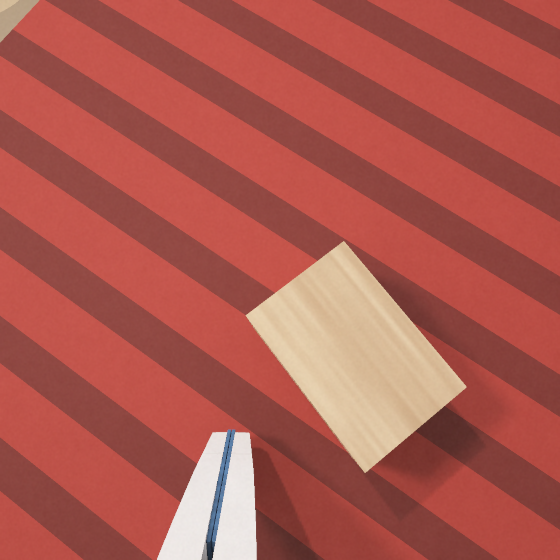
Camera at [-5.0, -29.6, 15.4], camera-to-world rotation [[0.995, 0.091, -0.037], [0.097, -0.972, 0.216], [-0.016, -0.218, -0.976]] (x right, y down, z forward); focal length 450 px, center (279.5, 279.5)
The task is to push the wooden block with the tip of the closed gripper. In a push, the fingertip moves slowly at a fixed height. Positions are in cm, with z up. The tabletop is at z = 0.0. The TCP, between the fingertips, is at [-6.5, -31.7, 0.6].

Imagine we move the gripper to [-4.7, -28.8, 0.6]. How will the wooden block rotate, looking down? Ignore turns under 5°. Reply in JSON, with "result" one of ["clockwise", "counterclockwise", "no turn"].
{"result": "clockwise"}
